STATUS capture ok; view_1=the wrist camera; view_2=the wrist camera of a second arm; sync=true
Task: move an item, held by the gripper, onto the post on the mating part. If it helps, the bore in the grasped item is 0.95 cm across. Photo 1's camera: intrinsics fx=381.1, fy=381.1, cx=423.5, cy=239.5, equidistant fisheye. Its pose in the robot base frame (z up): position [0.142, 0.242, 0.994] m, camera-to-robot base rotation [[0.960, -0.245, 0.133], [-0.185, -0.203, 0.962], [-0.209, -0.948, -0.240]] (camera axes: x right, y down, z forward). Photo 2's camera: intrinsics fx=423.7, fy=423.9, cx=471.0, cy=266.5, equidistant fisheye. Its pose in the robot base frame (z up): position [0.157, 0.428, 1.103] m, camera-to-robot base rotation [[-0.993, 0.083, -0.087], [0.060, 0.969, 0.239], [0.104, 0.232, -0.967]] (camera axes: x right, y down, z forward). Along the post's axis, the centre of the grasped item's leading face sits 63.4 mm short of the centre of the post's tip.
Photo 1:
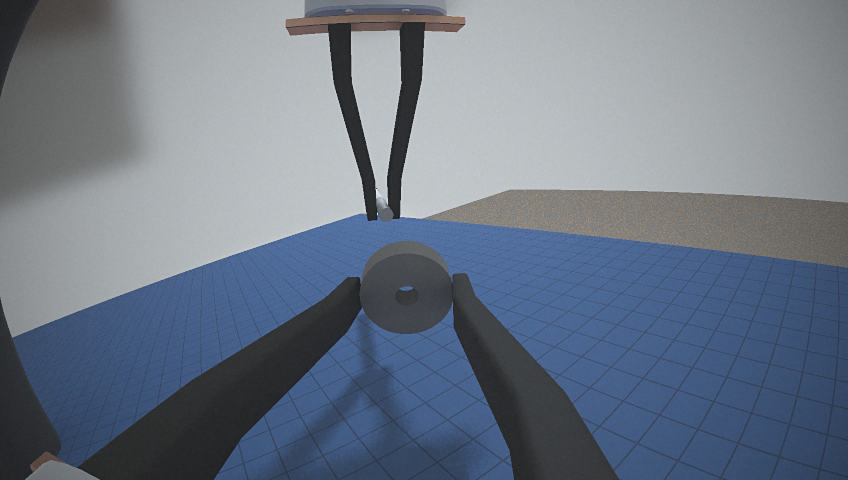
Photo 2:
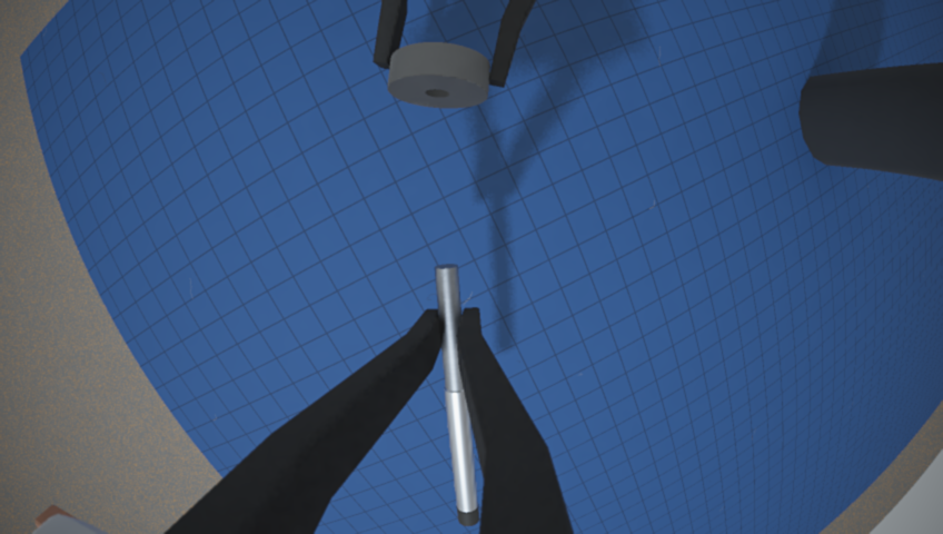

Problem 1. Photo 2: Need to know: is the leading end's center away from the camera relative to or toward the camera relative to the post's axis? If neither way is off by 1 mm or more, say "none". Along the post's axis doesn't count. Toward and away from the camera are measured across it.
away
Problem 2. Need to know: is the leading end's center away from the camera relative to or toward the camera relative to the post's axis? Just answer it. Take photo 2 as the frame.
away
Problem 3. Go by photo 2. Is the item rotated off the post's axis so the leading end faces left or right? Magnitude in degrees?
left, 8°
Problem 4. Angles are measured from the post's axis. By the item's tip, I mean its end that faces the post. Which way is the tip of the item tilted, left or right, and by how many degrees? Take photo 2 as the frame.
Left, 8 degrees
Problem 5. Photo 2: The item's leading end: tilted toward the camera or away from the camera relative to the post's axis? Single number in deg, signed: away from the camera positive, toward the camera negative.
-8
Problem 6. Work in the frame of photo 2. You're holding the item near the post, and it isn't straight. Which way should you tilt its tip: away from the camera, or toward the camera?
away
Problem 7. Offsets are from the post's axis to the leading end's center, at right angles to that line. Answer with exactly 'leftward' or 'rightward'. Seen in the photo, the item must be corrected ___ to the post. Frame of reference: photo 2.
leftward
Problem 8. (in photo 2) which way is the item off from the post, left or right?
right
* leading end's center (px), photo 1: [406, 281]
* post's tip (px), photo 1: [386, 215]
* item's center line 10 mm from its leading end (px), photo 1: [406, 292]
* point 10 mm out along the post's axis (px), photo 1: [387, 218]
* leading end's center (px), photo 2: [437, 93]
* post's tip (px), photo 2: [446, 266]
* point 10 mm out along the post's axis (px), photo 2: [444, 237]
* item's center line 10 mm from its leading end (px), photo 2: [439, 69]
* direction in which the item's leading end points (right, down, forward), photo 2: [-0.07, 1.00, 0.06]
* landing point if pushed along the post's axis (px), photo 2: [448, 256]
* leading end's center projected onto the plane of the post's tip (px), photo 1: [390, 245]
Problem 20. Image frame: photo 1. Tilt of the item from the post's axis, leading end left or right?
right
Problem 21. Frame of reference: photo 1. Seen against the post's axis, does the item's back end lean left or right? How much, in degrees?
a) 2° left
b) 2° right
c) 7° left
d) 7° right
c
